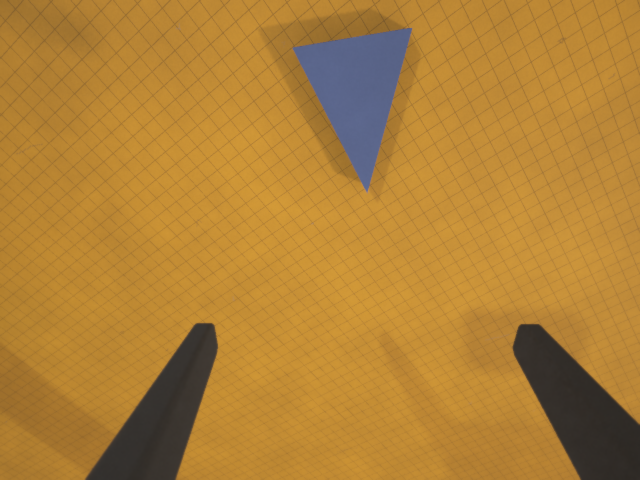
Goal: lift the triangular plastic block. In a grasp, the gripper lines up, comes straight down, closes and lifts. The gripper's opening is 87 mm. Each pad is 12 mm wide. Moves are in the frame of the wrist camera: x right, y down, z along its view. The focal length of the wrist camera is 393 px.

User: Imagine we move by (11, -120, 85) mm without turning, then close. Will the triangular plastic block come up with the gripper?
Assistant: Yes

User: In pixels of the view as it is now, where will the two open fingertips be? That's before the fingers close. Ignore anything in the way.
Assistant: (281, 61) and (452, 58)
